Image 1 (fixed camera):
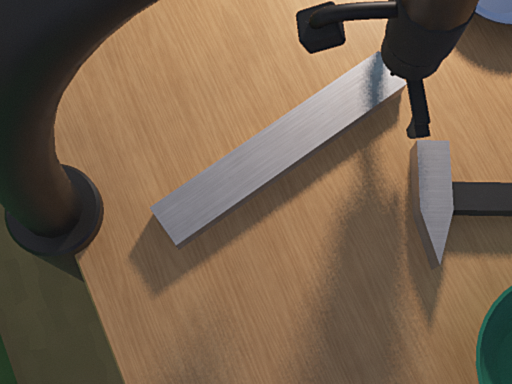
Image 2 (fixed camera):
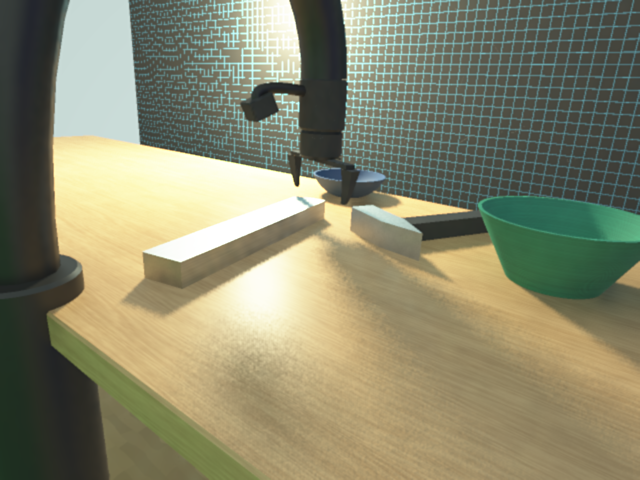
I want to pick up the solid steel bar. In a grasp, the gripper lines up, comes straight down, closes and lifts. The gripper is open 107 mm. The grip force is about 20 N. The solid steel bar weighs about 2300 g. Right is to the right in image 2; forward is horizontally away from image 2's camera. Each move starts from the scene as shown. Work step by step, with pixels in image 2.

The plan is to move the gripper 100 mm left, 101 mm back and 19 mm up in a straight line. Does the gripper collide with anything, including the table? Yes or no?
Path of the gripper's tip: (318, 195) to (229, 194)
Height above the table: 32 mm to 51 mm
Nothing is in the way.
Answer: No

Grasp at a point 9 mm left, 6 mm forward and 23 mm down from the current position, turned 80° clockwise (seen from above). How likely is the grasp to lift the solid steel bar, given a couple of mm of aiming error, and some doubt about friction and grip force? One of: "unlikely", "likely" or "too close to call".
Open fingertips: (280, 215) and (338, 204)
Their height above the table: 10 mm
Way in: a finger hits the solid steel bar at (278, 204).
Answer: unlikely

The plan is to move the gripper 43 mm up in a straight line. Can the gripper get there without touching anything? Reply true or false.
Path of the gripper's tip: (318, 195) to (320, 162)
Height above the table: 32 mm to 75 mm
Nothing is in the way.
Answer: true

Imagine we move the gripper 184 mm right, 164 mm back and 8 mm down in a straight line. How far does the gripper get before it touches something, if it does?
Path of the gripper's tip: (318, 195) to (499, 247)
Height above the table: 32 mm to 24 mm
After 49 mm, a finger hits the hammer at (376, 213).
Answer: About 49 mm

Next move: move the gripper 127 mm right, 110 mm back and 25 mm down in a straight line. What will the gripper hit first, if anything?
Path of the gripper's tip: (318, 195) to (429, 243)
Height above the table: 32 mm to 7 mm
After 15 mm, a finger hits the hammer at (355, 208).
Answer: The hammer
